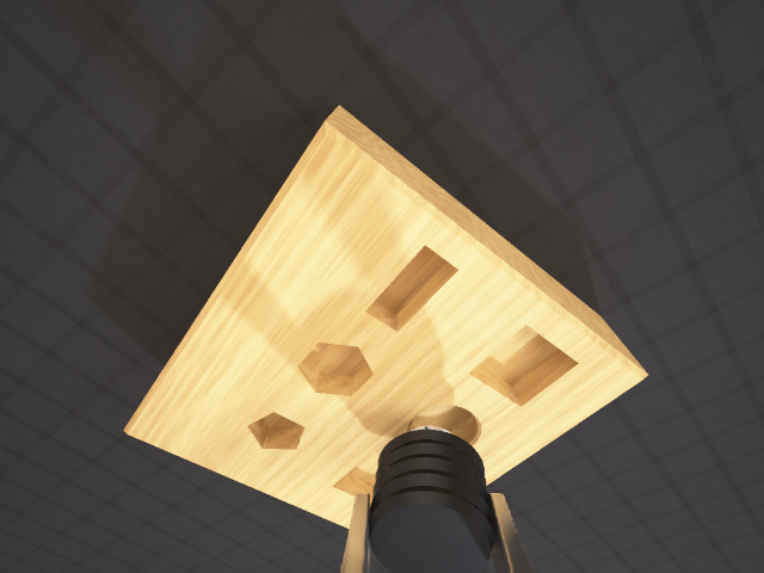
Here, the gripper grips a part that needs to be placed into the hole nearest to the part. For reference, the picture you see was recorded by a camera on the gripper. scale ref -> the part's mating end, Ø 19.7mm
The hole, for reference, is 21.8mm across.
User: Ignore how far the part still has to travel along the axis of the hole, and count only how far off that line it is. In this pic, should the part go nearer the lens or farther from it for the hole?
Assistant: Nearer
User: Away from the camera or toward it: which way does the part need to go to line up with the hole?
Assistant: toward
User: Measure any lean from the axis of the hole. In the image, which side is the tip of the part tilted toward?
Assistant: Right
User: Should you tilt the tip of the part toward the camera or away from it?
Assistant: toward
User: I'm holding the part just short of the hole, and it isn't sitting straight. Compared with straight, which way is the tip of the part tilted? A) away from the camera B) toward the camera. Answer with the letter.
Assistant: A
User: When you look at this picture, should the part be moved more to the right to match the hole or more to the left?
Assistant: right
